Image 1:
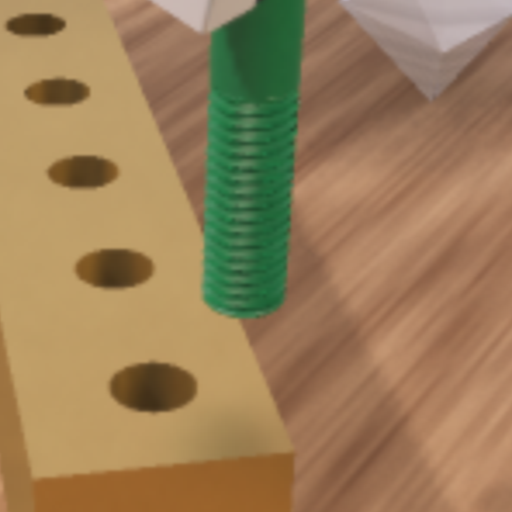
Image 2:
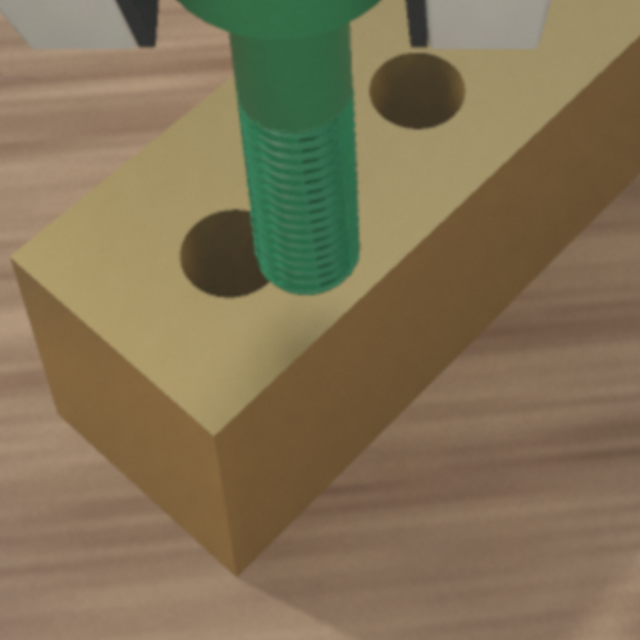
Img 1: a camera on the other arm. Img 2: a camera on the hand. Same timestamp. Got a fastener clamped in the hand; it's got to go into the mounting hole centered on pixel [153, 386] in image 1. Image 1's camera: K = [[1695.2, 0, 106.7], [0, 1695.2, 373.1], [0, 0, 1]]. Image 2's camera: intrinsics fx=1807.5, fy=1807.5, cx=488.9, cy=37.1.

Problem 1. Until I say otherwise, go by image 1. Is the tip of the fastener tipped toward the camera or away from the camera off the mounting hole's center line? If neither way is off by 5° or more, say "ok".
ok

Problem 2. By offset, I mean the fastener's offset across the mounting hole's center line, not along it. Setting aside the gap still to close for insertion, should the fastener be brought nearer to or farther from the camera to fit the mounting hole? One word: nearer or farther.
nearer

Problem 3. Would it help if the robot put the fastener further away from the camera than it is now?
No
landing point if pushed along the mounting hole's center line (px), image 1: (240, 375)
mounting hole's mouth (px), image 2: (232, 252)
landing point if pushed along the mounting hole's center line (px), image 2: (311, 310)
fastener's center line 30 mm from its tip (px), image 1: (255, 56)
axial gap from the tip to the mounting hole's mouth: 10.8 mm

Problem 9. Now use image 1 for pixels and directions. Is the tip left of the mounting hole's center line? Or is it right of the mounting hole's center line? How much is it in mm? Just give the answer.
right, 10.2 mm

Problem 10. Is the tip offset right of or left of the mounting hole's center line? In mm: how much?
right, 10.2 mm
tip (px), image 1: (243, 297)
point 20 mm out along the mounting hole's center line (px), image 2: (218, 138)

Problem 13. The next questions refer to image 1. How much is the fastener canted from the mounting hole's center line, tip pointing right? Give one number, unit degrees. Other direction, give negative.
-1
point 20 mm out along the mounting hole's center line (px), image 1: (154, 238)
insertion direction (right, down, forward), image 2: [-0.05, 0.62, 0.78]
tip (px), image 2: (308, 252)
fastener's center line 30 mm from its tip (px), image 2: (292, 64)
